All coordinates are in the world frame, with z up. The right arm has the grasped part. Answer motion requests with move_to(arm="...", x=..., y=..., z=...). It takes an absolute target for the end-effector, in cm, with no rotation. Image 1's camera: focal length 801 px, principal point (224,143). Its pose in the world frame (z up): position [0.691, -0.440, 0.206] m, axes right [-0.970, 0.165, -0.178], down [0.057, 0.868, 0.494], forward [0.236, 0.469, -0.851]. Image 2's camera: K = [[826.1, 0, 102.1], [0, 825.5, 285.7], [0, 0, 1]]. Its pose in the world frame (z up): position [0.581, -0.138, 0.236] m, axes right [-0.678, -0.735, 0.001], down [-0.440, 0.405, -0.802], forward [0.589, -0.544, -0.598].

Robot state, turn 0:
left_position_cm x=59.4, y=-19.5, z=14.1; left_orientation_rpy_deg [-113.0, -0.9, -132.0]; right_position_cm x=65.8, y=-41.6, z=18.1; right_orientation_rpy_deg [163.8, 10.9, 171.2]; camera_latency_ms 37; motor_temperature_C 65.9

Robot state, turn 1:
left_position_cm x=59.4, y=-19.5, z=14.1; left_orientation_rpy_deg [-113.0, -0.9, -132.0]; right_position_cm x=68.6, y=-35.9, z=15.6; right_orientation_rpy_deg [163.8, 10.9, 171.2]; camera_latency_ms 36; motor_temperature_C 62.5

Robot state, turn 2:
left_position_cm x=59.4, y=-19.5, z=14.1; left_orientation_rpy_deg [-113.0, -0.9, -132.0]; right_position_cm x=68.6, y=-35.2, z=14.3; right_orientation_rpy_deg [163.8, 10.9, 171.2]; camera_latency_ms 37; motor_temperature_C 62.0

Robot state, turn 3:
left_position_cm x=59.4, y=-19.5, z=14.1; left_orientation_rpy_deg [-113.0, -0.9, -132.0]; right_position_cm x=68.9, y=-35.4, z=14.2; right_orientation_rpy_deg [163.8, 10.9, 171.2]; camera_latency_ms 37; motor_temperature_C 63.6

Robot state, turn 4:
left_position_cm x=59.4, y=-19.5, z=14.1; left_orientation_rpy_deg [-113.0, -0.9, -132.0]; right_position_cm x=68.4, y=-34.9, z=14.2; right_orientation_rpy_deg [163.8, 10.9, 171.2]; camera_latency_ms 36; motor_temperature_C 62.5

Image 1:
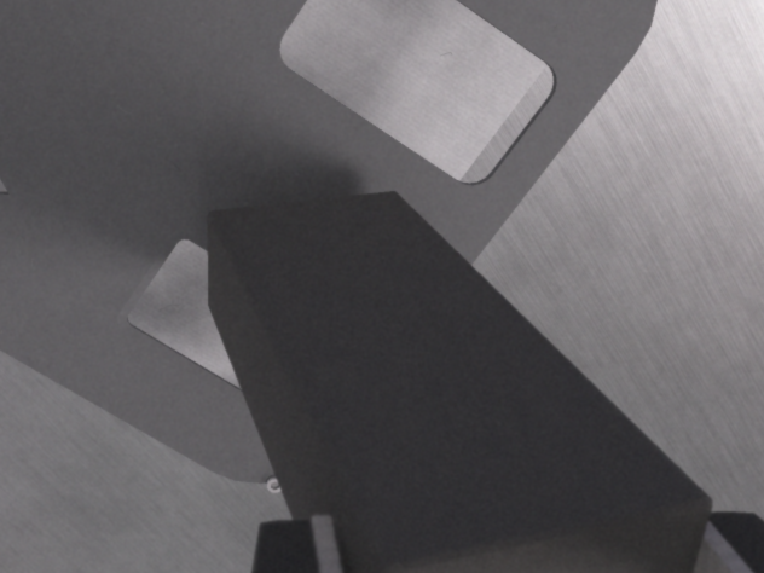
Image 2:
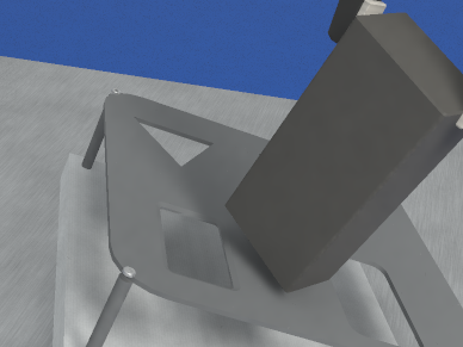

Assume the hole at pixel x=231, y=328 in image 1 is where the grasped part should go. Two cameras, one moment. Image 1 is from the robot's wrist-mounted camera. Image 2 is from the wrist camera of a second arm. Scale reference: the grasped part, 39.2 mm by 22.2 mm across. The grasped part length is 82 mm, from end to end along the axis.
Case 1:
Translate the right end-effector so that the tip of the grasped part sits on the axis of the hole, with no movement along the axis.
move_to(arm="right", x=70.0, y=-33.0, z=15.1)
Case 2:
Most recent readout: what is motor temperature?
62.5 C
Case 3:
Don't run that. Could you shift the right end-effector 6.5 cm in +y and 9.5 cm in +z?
move_to(arm="right", x=68.4, y=-28.4, z=23.7)
